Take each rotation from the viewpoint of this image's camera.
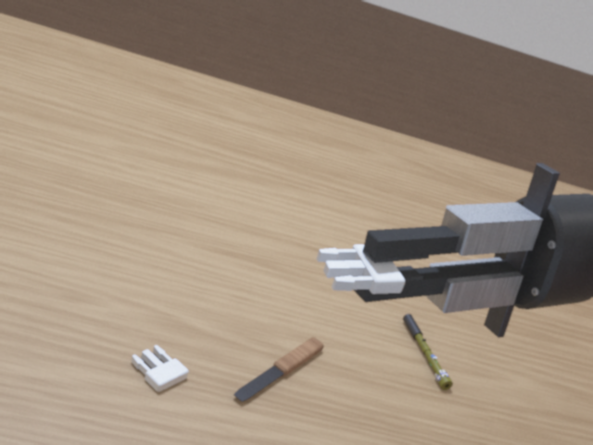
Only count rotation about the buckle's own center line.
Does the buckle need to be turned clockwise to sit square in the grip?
No
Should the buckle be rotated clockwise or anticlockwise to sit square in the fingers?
Anticlockwise
